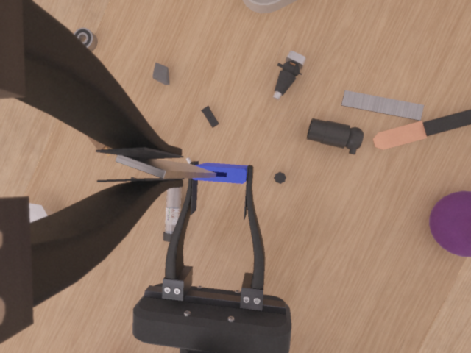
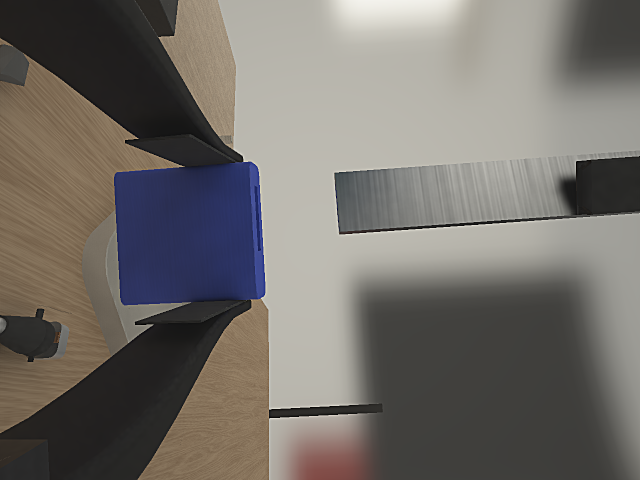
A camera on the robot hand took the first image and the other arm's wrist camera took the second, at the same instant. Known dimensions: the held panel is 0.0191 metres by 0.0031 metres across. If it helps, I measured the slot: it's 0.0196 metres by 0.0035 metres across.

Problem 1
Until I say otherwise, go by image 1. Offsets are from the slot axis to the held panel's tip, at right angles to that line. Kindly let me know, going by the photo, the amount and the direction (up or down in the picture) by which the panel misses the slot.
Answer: Up, 4.2 mm
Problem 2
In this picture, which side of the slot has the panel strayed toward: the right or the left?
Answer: It has strayed toward the left.
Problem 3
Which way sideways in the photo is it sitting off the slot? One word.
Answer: left
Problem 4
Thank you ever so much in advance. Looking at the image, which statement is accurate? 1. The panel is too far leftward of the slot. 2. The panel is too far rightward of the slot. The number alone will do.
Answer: 1
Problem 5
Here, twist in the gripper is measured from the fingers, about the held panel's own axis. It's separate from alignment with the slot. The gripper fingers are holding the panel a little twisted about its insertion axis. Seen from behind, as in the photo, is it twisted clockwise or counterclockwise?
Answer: Clockwise
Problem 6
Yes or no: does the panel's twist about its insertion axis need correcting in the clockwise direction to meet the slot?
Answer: No
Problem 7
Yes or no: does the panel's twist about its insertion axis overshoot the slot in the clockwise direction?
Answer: Yes
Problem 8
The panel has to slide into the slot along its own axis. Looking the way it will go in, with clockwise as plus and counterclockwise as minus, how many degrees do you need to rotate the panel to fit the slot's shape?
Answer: -14.8°
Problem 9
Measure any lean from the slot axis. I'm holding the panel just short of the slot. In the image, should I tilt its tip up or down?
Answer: Up
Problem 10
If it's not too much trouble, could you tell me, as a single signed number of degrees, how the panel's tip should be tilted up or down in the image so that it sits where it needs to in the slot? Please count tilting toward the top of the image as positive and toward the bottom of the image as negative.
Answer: +5.4°
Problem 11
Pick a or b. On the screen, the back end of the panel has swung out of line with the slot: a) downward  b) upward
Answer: b
